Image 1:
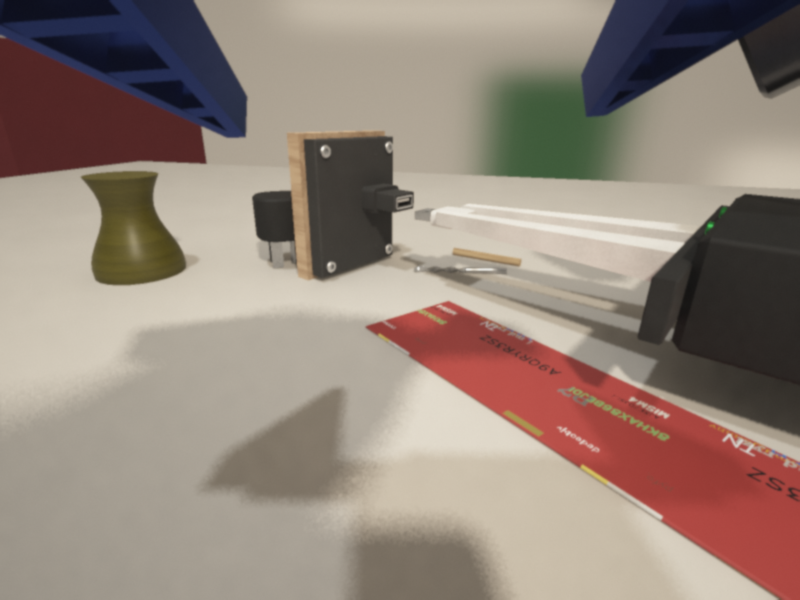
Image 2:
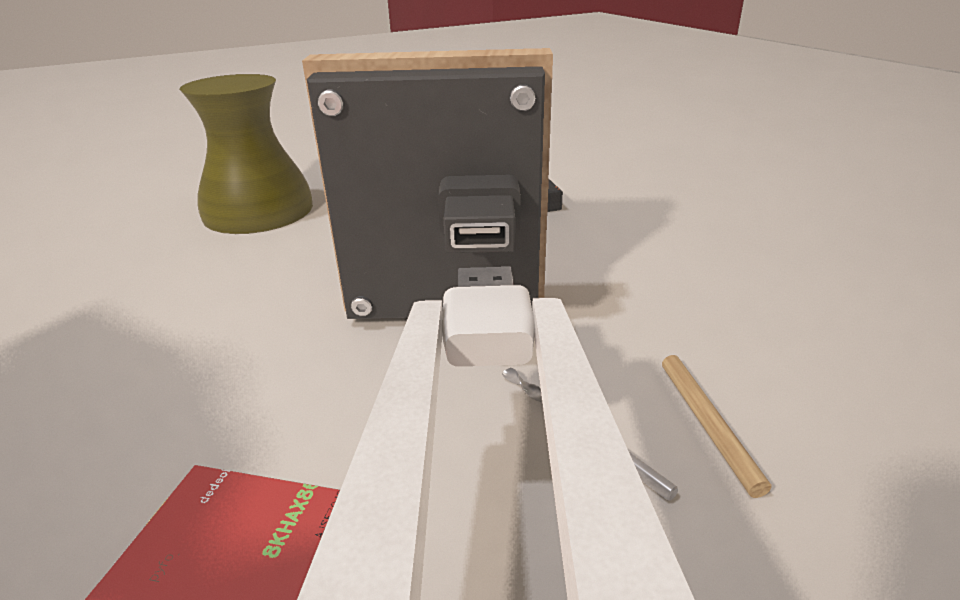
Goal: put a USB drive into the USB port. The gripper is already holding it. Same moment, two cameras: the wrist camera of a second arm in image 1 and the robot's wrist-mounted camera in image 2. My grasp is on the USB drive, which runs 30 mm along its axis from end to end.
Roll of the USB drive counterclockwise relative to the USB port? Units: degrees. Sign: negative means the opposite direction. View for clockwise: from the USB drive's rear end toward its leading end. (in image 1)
0

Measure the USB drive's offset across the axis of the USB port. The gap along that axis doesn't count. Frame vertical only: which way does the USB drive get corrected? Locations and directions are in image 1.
Toward the top

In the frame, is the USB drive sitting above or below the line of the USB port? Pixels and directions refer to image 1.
Below

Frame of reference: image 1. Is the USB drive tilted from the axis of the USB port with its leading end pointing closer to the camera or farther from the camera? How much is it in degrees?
closer, 1°

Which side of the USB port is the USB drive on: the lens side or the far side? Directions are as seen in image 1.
the far side

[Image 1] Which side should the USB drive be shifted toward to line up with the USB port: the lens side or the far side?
the lens side
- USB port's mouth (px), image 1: (404, 202)
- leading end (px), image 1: (421, 213)
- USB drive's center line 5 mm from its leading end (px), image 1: (428, 214)
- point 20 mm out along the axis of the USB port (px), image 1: (434, 206)
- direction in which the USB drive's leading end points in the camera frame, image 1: [-0.78, -0.22, 0.58]
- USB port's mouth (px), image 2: (479, 235)
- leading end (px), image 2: (484, 275)
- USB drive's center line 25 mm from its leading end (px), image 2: (488, 335)
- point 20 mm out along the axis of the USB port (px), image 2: (479, 276)
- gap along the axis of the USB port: 10.7 mm
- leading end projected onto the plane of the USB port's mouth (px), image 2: (484, 253)
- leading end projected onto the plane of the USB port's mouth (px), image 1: (405, 210)
